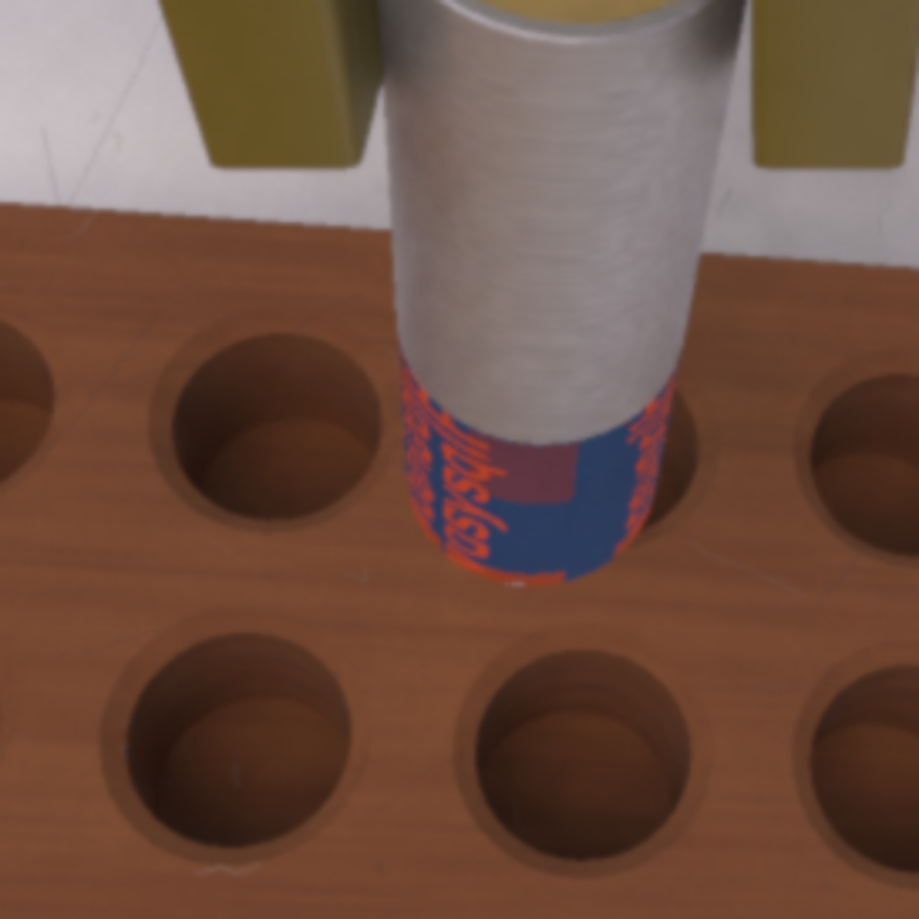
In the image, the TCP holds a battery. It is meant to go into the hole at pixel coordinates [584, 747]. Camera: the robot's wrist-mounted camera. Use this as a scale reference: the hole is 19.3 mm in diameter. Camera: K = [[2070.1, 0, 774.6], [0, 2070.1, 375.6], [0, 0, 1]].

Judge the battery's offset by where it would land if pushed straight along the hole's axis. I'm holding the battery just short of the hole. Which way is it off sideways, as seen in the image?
Left.
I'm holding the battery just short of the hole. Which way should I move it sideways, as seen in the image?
Right.
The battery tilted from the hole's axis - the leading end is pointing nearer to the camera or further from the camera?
Nearer
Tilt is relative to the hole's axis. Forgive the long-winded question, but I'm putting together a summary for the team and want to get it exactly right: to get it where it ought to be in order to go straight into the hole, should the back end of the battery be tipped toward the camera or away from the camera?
Toward
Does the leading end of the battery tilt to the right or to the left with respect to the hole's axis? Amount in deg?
0°
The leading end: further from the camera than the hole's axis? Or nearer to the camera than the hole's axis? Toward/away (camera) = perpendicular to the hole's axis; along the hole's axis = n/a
Further
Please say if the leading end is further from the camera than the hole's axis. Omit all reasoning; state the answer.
Yes
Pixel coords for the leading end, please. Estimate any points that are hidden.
(532, 472)
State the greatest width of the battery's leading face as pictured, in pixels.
248 px
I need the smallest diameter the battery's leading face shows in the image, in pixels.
222 px
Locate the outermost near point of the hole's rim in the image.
(571, 855)
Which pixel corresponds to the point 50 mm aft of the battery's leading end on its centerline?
(557, 70)
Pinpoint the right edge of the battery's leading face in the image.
(654, 487)
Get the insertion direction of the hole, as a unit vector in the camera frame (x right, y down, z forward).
[-0.13, 0.43, 0.89]
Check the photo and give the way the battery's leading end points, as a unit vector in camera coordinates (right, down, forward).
[-0.13, 0.47, 0.88]
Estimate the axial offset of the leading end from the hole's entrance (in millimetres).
37.5 mm
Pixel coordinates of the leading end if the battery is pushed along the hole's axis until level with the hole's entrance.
(520, 634)
